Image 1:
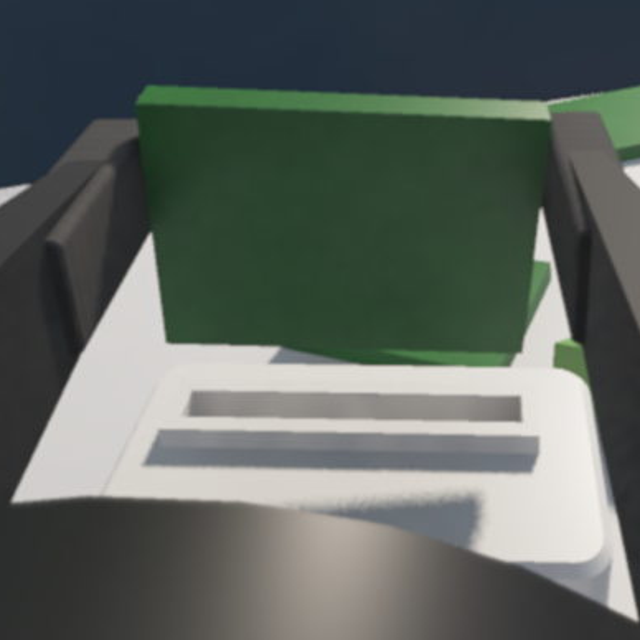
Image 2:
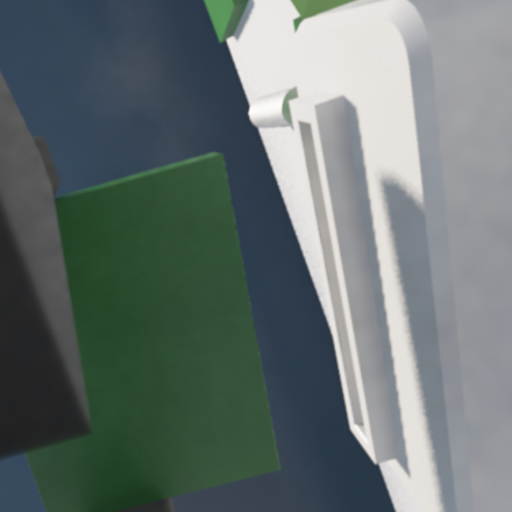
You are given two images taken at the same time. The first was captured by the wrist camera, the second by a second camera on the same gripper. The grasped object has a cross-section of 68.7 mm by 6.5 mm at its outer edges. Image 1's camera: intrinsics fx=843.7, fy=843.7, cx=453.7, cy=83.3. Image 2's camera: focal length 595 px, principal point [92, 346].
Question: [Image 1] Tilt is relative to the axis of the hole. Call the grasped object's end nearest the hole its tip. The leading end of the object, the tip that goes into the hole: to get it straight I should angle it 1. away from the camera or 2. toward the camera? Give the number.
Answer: 2

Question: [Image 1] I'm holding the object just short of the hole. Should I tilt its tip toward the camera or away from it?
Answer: Toward the camera.

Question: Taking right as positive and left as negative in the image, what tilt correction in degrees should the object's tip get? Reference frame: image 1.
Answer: 3°

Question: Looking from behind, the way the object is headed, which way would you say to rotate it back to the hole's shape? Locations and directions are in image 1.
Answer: Clockwise.

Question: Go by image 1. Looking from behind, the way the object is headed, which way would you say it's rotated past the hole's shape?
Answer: Counterclockwise.

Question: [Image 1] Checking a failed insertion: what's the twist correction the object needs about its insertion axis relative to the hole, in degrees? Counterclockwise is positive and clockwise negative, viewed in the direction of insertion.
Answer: -3°
